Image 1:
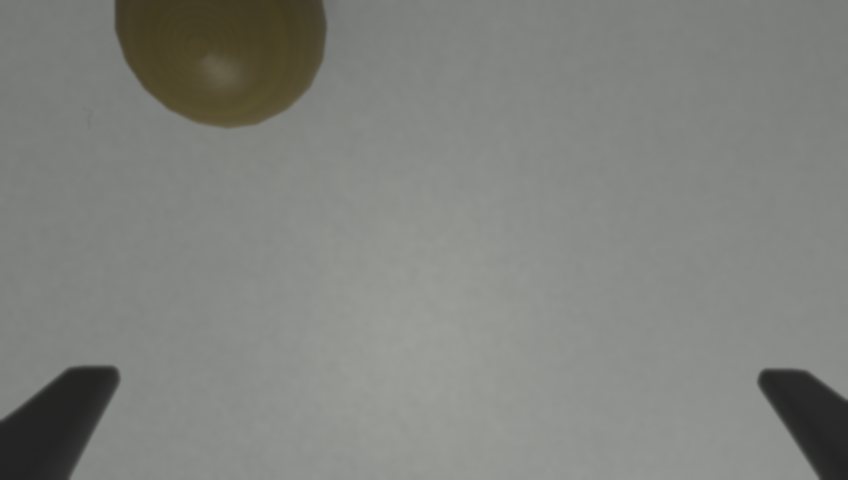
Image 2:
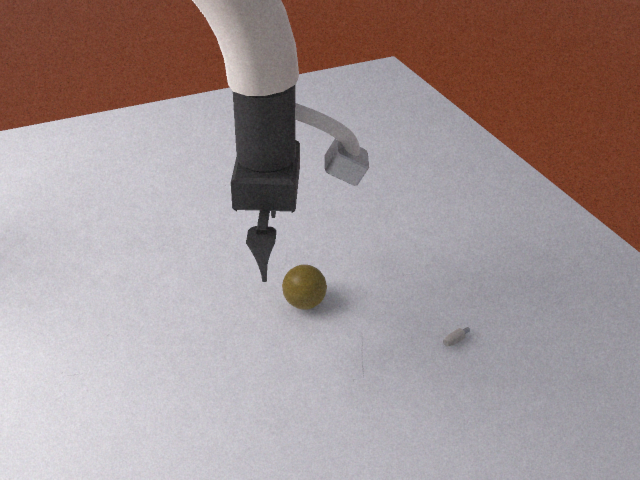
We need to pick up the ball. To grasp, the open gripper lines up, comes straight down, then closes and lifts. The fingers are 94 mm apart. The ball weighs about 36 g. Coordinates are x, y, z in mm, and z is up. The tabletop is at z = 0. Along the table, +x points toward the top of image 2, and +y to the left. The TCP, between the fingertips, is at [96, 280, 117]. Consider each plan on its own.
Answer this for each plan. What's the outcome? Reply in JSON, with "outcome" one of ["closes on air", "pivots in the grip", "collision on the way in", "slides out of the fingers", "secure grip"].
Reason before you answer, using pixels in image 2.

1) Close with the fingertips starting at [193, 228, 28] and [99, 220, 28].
Open fingertips: [321, 256] and [328, 312]
Their height above the table: 28 mm
Way in: clear.
The fingers overlap it by 10 mm from their tips.
They meet a corner or a slope.
That's too steep for friction to hold.
Answer: {"outcome": "slides out of the fingers"}

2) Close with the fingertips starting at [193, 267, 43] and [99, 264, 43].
Open fingertips: [287, 245] and [286, 301]
Their height above the table: 43 mm
Way in: clear.
Between the pads: nothing. They close 1 mm to the side of it.
Answer: {"outcome": "closes on air"}

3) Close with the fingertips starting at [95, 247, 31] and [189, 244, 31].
Open fingertips: [303, 313] and [307, 256]
Their height above the table: 31 mm
Way in: clear.
The fingers overlap it by 18 mm from their tips.
Width at the pads: 46 mm
Once gripped, the pads press on it about 15° from head-on.
Weight: about 36 g
Center of mass: [304, 286], 1 mm horizontally from the middle of where it's gripped
The pads can hold that.
Answer: {"outcome": "secure grip"}
